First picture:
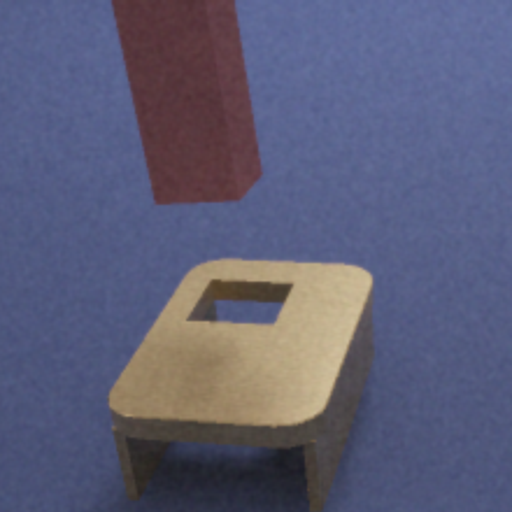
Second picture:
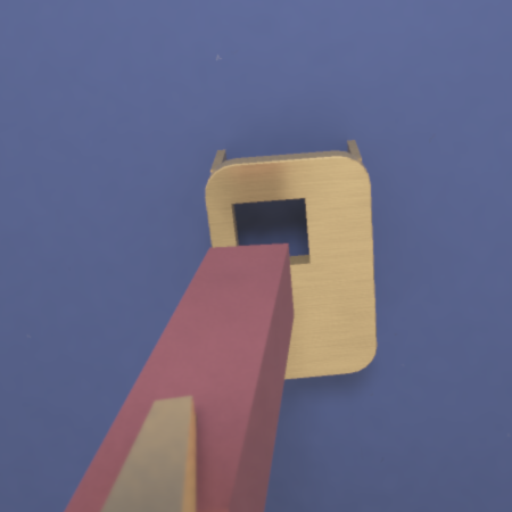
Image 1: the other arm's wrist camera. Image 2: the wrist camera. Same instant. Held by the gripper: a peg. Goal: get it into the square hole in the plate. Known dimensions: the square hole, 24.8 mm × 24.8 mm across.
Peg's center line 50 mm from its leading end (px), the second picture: (219, 384)
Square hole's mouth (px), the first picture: (241, 301)
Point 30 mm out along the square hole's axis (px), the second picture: (269, 278)
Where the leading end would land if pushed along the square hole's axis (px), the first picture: (225, 299)
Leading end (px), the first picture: (210, 189)

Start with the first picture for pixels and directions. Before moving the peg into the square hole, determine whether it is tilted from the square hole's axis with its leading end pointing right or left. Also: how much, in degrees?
Right, 3°
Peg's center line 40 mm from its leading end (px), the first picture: (179, 24)

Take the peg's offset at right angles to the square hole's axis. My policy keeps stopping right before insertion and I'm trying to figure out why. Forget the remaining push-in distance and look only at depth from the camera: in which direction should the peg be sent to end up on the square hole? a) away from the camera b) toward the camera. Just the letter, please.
b

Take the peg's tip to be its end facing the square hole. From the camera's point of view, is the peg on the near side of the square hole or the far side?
The far side.

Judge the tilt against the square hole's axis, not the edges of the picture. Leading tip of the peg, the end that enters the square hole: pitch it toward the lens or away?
Away

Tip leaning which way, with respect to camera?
Toward the camera.
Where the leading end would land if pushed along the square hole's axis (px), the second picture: (257, 234)

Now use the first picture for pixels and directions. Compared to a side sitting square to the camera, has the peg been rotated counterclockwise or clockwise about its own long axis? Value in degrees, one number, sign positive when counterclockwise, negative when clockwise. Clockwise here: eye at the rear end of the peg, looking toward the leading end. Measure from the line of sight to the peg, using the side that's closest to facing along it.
-20
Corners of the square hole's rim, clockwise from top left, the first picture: (211, 279), (294, 283), (274, 325), (185, 320)
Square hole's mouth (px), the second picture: (271, 234)
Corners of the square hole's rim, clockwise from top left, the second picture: (231, 203), (305, 197), (310, 263), (239, 269)
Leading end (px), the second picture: (252, 281)

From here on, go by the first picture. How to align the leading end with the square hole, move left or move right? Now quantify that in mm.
Right, 4.3 mm

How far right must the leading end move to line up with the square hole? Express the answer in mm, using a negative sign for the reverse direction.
4.3
